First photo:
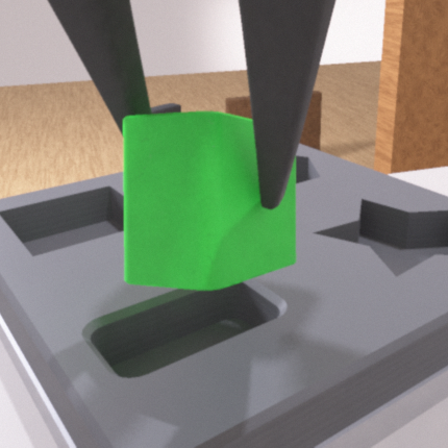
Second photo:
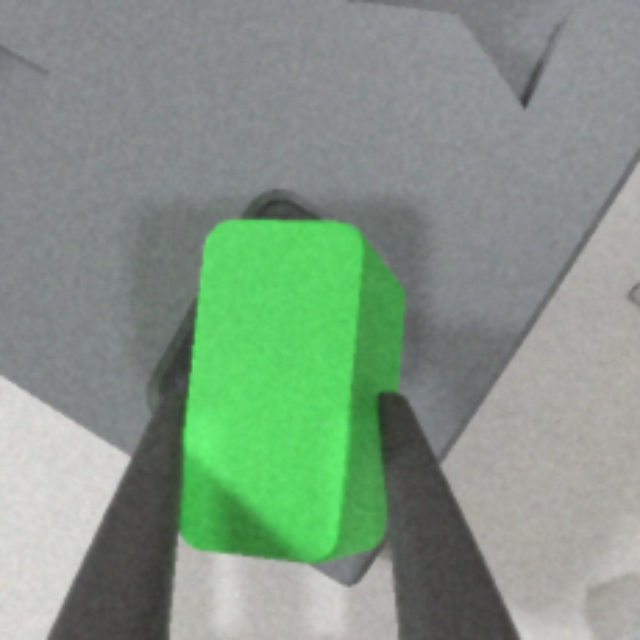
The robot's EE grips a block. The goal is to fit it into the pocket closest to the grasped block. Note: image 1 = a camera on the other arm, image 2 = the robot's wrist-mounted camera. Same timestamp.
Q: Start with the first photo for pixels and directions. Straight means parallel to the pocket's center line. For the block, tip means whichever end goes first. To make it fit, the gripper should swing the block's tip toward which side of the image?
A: Right

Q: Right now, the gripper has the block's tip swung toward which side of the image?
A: Left

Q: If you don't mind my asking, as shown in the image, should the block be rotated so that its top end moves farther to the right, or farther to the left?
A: Its top end should move 3° farther to the left.

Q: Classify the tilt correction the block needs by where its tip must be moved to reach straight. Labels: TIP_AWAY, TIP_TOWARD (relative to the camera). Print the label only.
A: TIP_AWAY

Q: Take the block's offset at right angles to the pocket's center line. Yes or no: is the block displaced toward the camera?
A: Yes

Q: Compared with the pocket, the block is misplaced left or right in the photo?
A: Right

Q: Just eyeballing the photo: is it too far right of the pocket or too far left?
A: It's too far right.

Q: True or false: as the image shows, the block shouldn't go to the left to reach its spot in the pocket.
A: False
